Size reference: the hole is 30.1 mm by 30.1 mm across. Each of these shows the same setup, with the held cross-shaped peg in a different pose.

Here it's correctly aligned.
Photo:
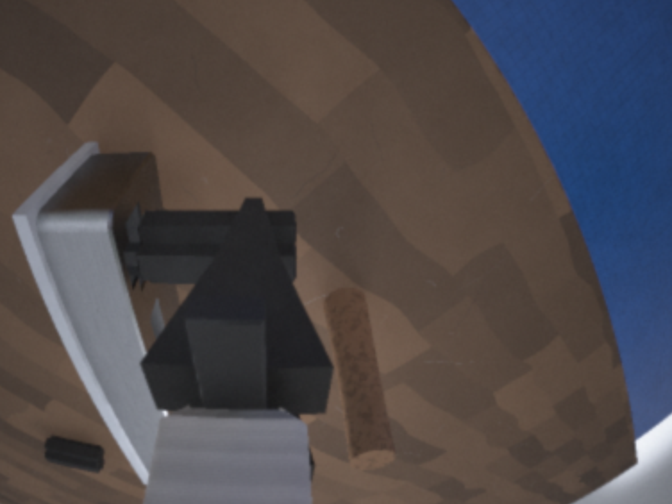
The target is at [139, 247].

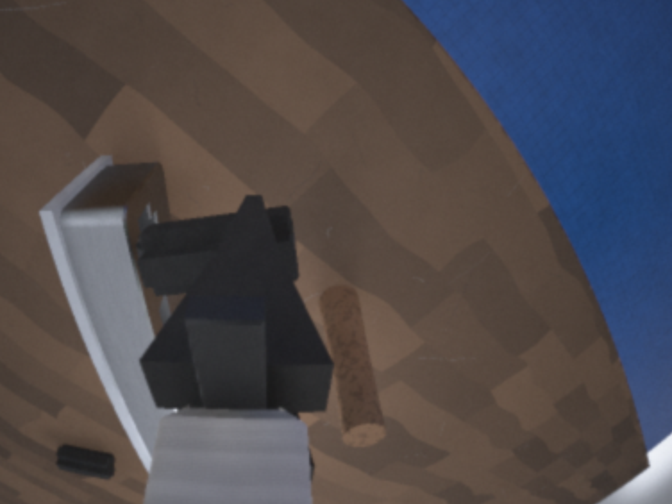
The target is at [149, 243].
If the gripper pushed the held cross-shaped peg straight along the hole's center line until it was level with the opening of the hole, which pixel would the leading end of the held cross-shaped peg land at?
[136, 260]

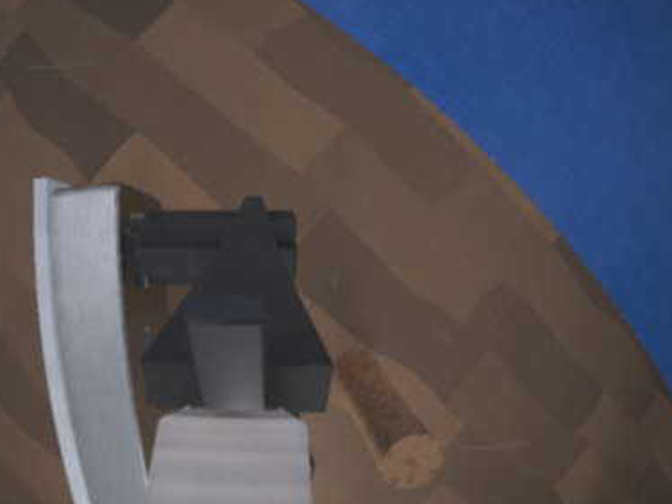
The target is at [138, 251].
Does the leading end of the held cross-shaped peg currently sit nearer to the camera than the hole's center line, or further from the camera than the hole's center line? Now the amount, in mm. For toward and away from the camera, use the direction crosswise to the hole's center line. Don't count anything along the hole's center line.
nearer, 7 mm
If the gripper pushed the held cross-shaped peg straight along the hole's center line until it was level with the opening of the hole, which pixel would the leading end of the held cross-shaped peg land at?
[132, 248]

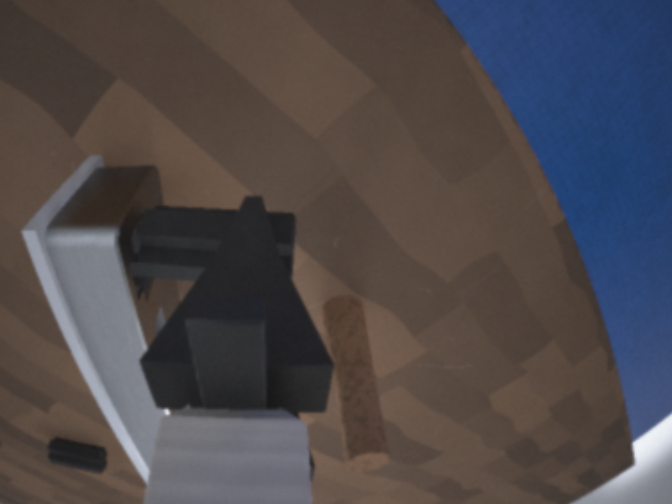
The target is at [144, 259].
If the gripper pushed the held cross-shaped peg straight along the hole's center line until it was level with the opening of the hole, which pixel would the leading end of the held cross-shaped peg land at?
[142, 240]

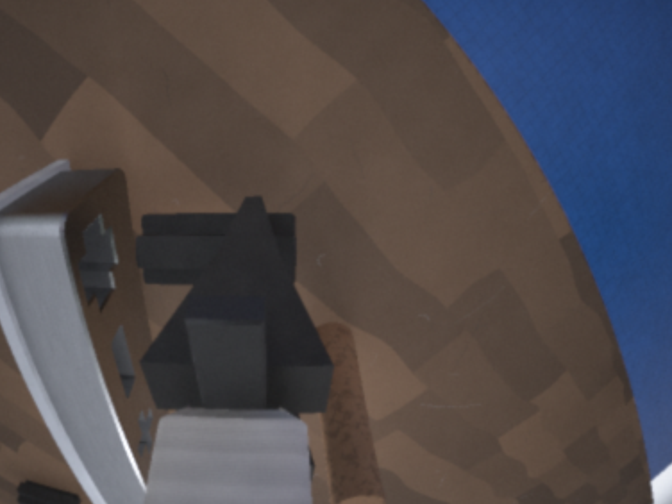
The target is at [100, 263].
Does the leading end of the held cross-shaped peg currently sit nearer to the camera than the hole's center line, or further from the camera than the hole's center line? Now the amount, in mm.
further, 14 mm
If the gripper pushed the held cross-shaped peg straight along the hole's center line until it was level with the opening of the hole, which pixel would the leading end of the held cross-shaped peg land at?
[114, 247]

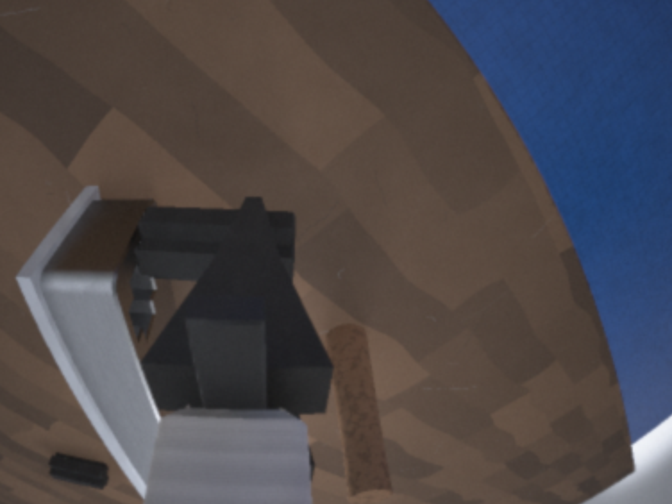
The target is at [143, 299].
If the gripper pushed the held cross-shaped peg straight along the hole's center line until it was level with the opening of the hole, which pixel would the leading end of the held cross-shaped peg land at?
[143, 242]

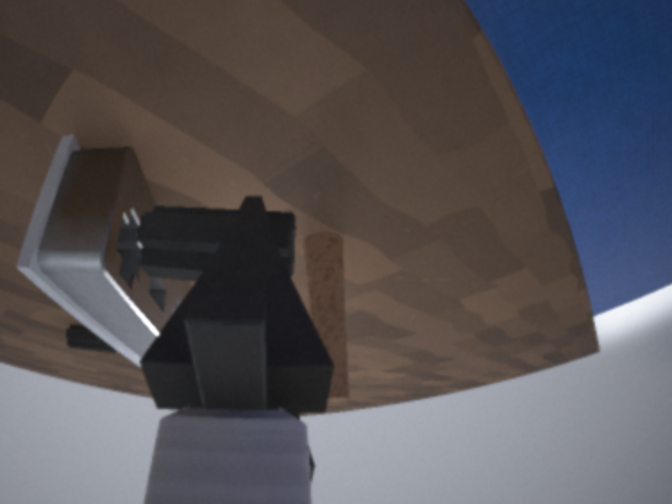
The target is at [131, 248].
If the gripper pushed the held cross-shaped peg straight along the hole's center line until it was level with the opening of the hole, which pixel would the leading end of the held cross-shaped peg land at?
[121, 240]

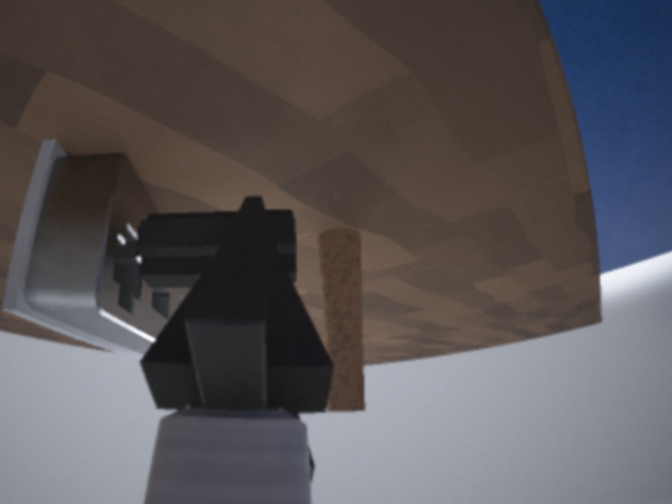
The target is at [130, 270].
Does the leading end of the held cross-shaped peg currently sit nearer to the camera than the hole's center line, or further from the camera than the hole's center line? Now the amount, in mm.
further, 3 mm
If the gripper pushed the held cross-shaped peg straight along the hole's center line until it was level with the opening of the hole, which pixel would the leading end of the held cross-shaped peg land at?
[132, 250]
